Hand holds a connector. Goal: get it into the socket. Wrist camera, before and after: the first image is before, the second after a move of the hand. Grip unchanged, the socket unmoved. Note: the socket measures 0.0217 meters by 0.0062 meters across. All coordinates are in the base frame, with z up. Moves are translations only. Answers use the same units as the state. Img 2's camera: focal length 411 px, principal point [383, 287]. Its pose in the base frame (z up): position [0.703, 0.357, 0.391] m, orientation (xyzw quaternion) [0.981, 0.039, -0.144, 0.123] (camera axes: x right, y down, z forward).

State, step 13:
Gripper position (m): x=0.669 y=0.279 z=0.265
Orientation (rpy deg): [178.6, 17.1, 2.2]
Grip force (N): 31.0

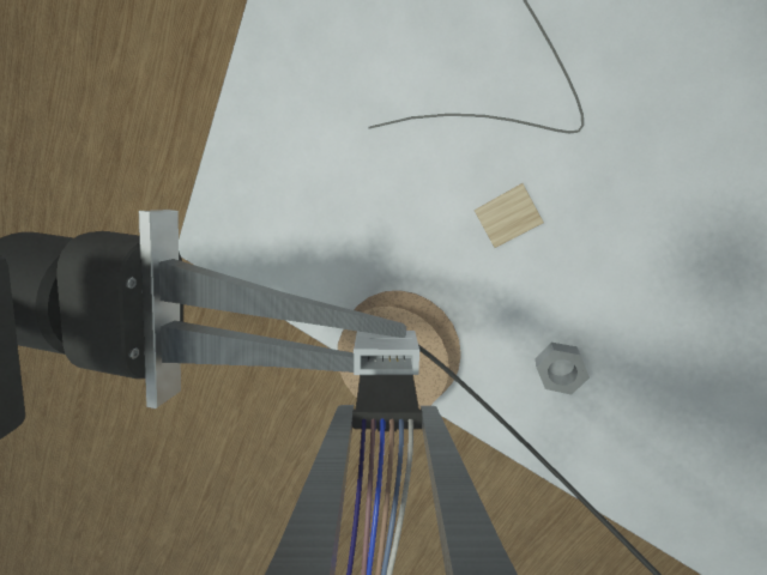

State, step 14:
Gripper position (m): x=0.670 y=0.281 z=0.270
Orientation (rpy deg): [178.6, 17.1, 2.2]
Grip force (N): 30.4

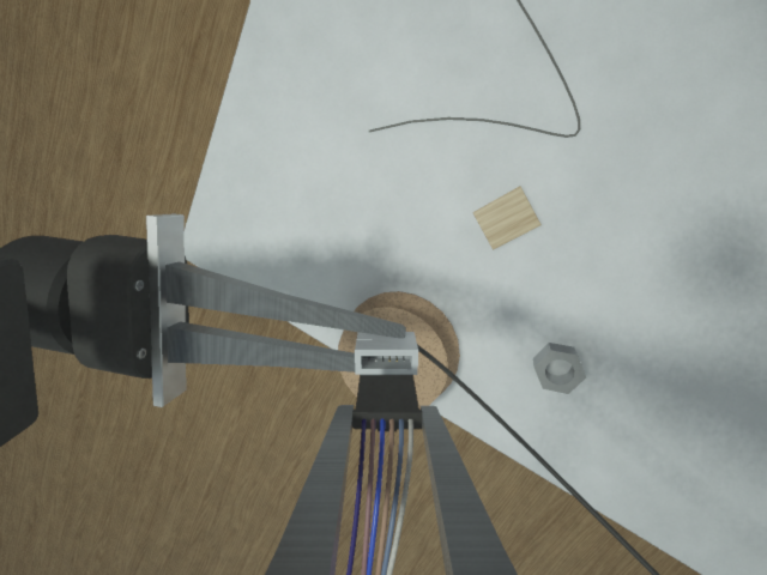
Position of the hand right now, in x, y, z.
x=0.670 y=0.281 z=0.270

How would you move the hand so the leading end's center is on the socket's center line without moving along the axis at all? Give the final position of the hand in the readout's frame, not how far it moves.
x=0.670 y=0.283 z=0.270
